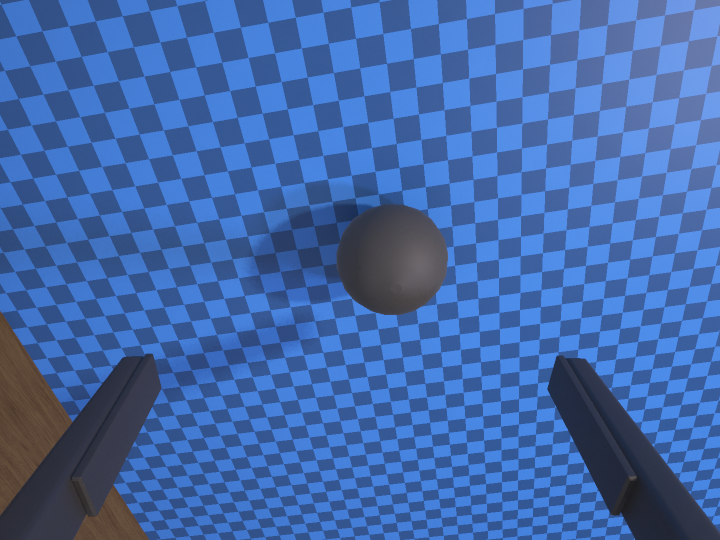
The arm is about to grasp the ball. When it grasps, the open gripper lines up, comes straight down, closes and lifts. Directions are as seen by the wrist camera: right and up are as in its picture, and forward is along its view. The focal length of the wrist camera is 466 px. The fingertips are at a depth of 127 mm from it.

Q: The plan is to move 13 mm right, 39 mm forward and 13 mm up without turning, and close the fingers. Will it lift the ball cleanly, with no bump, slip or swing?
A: No
